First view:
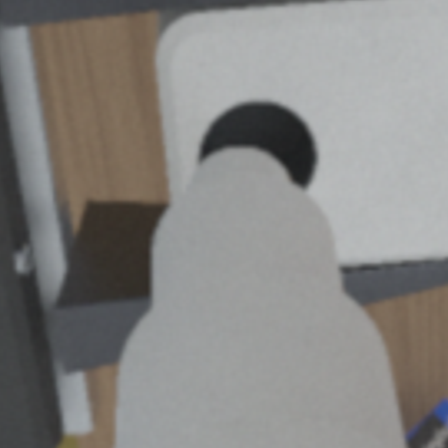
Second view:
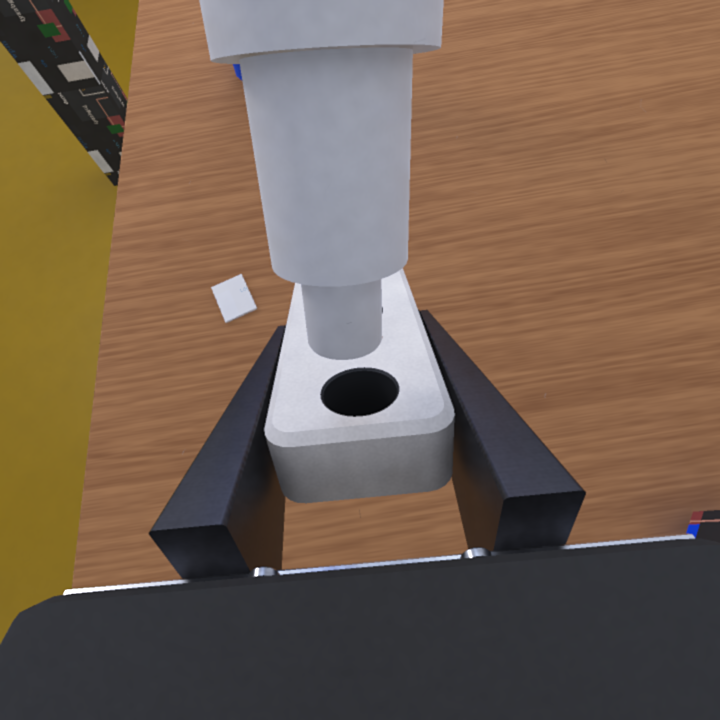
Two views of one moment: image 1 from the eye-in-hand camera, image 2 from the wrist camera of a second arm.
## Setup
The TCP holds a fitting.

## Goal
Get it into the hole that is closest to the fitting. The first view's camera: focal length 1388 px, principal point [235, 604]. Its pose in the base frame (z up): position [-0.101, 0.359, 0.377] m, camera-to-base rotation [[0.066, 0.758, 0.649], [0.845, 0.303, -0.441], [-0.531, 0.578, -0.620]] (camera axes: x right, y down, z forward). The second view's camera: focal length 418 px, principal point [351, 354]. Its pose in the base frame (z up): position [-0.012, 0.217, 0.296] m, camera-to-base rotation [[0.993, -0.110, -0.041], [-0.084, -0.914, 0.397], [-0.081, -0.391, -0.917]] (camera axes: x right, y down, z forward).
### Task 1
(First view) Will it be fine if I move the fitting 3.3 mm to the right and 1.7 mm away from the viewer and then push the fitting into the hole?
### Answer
Not yet. Swing the fitting's tail end 3° toward the viewer, pivoting on its tip. Then make that move, and guide it straight in.
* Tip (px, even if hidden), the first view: [239, 194]
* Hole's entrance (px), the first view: [258, 159]
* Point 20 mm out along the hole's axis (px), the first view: [264, 216]
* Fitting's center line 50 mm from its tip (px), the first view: [255, 399]
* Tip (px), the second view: [345, 340]
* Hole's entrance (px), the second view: [359, 390]
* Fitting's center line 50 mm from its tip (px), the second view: [324, 33]
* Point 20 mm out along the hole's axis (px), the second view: [350, 313]
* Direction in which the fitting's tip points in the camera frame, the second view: [0.05, 0.84, 0.54]
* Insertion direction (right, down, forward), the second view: [0.11, 0.84, 0.54]
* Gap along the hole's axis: 15.6 mm
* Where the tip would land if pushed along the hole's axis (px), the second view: [353, 399]
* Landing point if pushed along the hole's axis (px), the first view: [235, 151]
